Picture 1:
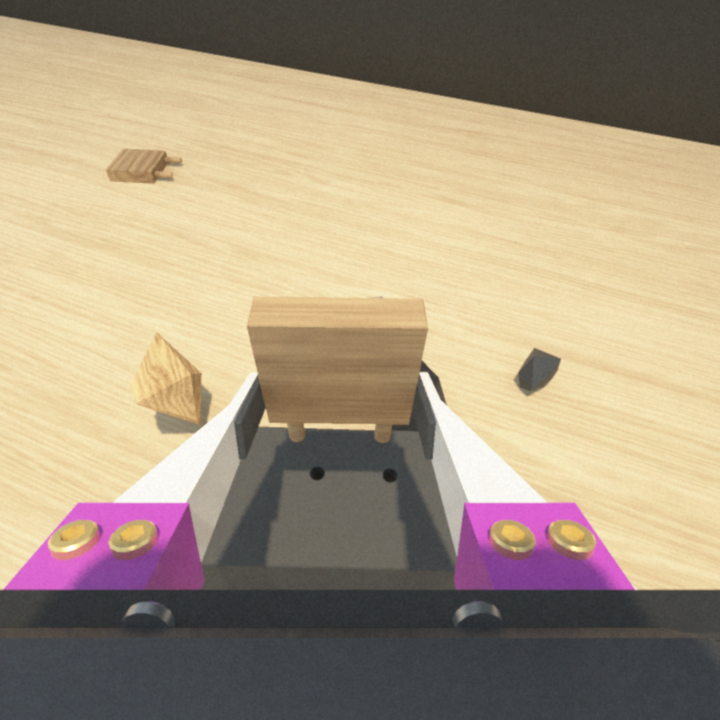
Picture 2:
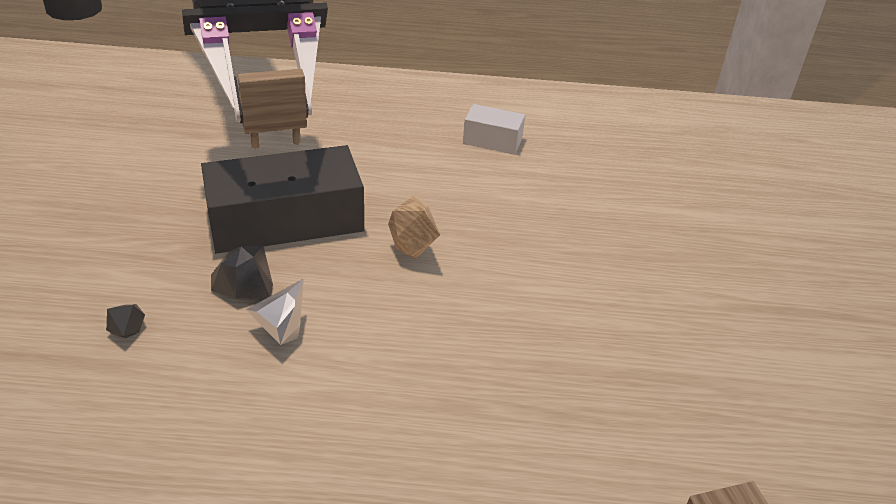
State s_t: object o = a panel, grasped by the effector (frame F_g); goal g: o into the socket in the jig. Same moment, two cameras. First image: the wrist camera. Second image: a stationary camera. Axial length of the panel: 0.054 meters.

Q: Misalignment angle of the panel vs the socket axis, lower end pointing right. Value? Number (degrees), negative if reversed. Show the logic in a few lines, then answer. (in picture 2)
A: Lower end at (276, 145)
50 mm back along its center line: (271, 80)
If it were straight, that would be at (269, 79)
The difference has a component of 1.8 px right
At about 1.59 px/mm, that's 1.8 / 1.59 = 1.1 mm
Its upper end leans asin(1.1 / 50) = 1° that way, so its lower end points left
Answer: -1
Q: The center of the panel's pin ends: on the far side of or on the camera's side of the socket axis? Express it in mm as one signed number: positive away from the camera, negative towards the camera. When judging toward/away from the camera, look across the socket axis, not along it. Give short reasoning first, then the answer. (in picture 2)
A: Picture 2: lower end at (276, 145), socket at (271, 181)
Picture 1: lower end at (339, 436), socket at (353, 474)
Let g be the gap along the axis, d the offset away from picture 2's camera, and s the offset to the right in picture 2
s ≈ 5.6 mm
In picture 2 it looks 24.2 mm out along the axis: 0.81 g + 0.58 d = 24.2
In picture 1 it looks 11.7 mm out along the axis: 0.43 g - 0.9 d + 0.02 s = 11.7
Solving: g = 29.1 mm, d = 1.0 mm
Answer: 1.0
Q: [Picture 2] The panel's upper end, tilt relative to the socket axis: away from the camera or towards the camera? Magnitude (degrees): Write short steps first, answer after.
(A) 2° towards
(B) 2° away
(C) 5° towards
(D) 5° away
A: If it were straight, the panel would be seen about 57° from end-on
It's seen about 55° from end-on
Its upper end leans 57 - 55 = 2° towards the camera, so its lower end points away from the camera
Answer: A
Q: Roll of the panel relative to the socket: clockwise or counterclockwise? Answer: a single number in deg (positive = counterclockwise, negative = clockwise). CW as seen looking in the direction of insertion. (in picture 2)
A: 1
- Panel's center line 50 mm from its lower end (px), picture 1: (338, 323)
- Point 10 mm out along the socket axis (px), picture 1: (354, 462)
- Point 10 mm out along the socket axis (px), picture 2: (270, 169)
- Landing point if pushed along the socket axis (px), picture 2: (279, 179)
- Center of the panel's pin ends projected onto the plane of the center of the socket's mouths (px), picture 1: (338, 475)
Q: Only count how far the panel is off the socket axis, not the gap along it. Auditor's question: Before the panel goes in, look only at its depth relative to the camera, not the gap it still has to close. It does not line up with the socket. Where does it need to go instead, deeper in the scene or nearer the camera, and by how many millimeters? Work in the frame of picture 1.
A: Deeper in the scene, 0.8 mm
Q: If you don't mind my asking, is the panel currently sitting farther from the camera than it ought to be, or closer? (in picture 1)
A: closer
